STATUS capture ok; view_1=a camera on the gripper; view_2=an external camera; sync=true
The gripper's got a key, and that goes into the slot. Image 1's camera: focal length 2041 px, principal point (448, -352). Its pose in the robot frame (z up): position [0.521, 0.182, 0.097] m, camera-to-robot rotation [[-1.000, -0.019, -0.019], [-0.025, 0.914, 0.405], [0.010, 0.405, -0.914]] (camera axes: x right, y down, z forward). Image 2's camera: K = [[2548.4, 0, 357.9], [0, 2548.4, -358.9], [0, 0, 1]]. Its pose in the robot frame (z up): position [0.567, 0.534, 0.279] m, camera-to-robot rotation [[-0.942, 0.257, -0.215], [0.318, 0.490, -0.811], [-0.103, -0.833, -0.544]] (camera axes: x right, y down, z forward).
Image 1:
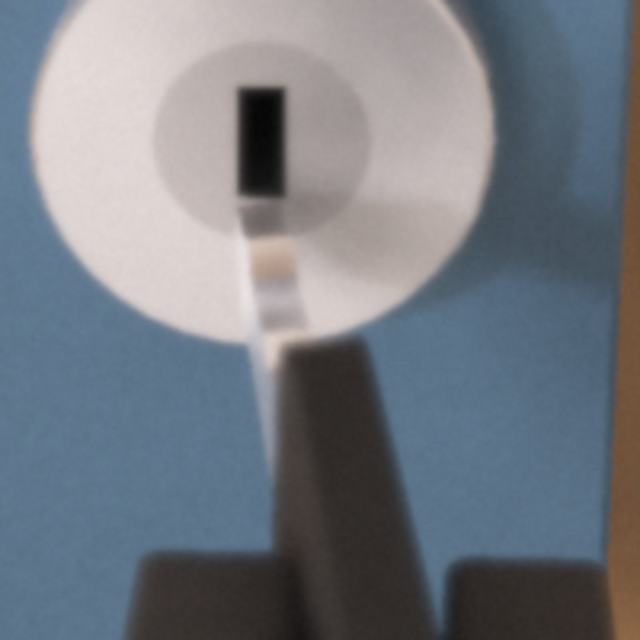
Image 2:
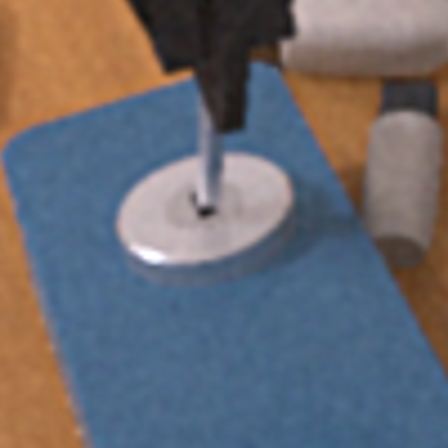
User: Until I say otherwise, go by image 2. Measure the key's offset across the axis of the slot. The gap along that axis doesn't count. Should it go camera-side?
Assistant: No.
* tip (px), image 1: (257, 219)
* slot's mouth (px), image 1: (261, 142)
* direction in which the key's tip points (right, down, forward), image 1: [-0.21, -0.38, 0.90]
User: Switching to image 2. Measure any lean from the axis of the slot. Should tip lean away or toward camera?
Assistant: toward
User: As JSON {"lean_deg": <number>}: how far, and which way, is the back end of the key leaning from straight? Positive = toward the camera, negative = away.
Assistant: {"lean_deg": 8}
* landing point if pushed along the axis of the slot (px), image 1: (260, 198)
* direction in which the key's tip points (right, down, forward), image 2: [-0.08, 0.88, 0.47]
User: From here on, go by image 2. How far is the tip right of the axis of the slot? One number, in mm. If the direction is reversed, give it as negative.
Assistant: 0.4
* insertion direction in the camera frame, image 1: [-0.01, -0.23, 0.97]
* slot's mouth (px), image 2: (204, 204)
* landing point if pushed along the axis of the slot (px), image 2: (209, 217)
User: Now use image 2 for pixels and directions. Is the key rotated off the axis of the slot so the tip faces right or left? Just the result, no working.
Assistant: left
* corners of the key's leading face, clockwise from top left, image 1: (236, 207), (279, 203), (278, 231), (235, 235)
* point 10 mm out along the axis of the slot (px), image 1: (247, 230)
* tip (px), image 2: (206, 203)
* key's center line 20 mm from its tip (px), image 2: (213, 97)
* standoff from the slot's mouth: 2.4 mm
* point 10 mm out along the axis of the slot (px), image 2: (191, 149)
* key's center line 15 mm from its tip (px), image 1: (294, 408)
